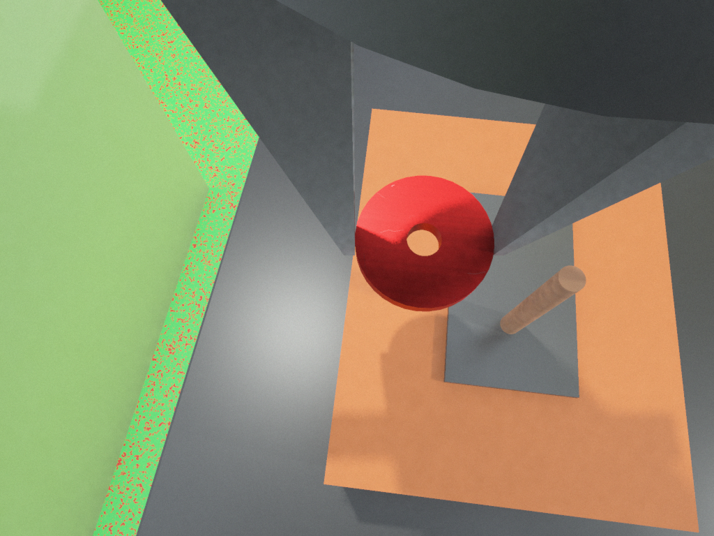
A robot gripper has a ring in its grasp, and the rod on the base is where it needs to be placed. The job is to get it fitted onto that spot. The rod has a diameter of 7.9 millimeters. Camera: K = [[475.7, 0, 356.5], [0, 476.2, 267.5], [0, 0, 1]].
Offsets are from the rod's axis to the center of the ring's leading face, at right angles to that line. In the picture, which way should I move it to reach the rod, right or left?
right
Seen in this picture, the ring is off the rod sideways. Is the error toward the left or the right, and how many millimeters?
Toward the left, 44.6 mm
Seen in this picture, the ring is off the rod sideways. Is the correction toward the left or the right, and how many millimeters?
Toward the right, 44.6 mm
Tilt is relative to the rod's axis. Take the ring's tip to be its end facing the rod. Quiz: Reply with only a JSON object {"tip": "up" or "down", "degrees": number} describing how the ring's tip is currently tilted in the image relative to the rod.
{"tip": "up", "degrees": 5}
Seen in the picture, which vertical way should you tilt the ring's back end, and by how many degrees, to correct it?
Up, 5°
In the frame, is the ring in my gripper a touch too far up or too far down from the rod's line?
up
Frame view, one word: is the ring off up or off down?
up
